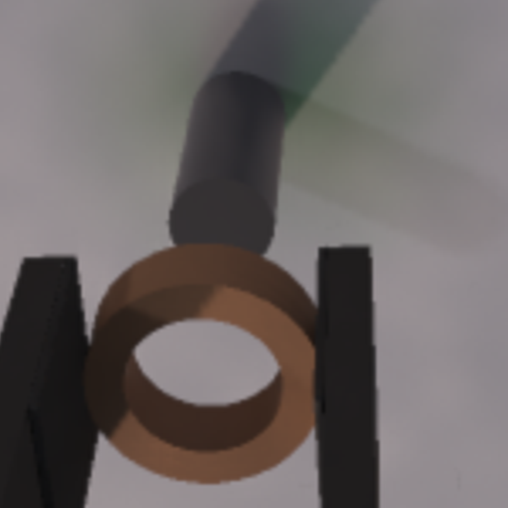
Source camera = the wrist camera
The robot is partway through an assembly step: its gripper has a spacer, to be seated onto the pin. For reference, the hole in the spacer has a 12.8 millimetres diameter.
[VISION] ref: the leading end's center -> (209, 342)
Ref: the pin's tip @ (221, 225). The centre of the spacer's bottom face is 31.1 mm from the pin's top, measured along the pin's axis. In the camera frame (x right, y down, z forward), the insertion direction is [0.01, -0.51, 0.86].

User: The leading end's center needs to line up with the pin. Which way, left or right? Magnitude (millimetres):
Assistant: 0.4 mm left
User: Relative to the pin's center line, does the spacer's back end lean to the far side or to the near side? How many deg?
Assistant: 1 deg to the far side
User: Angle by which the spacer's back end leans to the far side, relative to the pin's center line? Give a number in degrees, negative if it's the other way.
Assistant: 1
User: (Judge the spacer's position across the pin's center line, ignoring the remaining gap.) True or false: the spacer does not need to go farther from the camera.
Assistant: False
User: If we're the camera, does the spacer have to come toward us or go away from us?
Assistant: away from us
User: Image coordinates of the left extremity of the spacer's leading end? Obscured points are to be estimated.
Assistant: (93, 325)
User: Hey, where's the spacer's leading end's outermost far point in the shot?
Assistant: (195, 435)
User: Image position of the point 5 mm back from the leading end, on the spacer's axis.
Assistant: (205, 375)
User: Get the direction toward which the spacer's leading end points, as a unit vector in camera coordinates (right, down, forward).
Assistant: [0.00, -0.52, 0.85]
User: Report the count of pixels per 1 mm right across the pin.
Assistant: 10.2
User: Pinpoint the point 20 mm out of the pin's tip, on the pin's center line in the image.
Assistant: (205, 330)
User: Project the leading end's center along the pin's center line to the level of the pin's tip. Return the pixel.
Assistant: (233, 174)
